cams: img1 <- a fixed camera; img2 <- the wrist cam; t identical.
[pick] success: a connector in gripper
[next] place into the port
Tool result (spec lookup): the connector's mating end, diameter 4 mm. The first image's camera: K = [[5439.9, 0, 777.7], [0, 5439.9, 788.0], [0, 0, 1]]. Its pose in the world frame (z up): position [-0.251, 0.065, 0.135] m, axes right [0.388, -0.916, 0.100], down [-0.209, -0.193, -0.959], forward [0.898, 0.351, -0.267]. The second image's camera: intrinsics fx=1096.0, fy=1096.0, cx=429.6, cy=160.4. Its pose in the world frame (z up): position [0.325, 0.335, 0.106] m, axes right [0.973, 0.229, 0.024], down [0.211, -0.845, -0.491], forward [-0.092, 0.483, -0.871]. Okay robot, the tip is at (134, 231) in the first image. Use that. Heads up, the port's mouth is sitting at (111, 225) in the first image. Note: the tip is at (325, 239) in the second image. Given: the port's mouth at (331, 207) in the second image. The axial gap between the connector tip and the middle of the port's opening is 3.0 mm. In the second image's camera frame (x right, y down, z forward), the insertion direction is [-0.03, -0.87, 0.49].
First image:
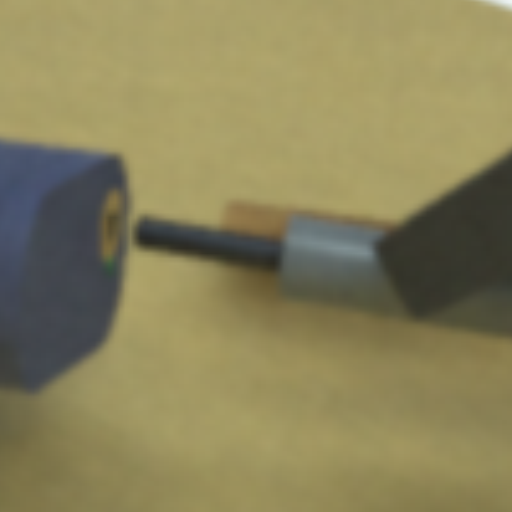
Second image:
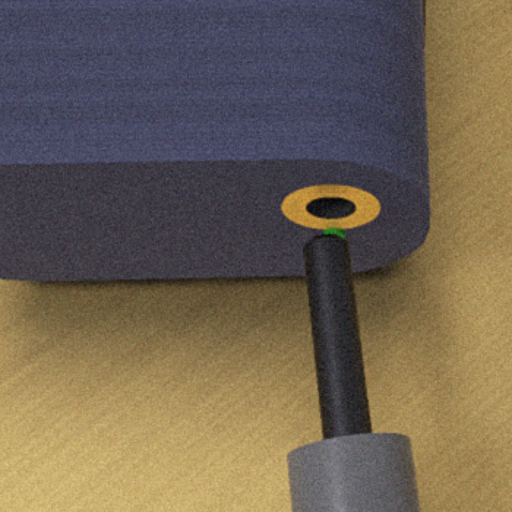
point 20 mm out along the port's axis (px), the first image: (276, 245)
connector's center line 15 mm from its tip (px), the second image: (344, 411)
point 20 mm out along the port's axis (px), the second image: (328, 433)
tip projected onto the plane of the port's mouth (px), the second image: (325, 209)
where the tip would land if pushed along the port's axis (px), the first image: (109, 228)
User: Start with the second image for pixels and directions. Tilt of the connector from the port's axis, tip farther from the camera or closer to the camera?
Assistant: closer
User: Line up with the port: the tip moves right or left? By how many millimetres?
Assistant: 0.5 mm right
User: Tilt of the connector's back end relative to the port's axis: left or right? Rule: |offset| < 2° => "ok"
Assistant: right
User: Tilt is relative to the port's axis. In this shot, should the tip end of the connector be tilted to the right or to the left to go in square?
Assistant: It should be tilted to the right.
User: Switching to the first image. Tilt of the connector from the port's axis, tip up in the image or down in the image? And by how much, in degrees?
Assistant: 3° up
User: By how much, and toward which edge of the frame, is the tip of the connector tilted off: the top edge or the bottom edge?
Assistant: 3° toward the top edge
